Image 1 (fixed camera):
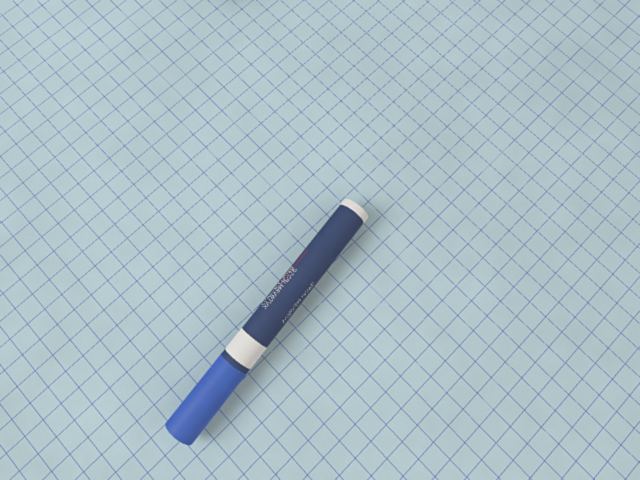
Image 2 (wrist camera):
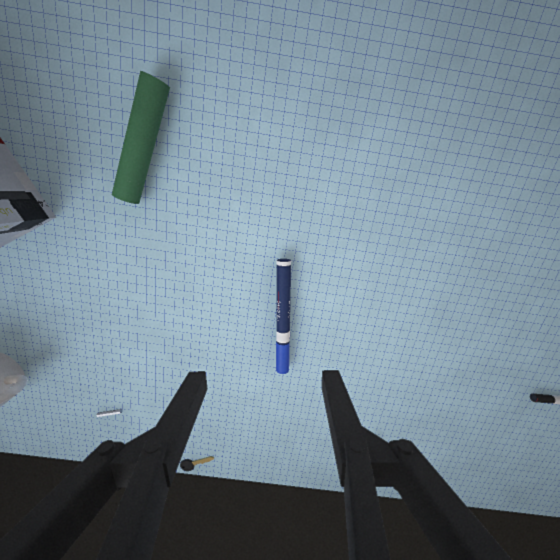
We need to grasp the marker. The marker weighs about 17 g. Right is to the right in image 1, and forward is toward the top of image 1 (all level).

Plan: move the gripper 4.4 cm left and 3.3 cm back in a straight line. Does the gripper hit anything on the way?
No.
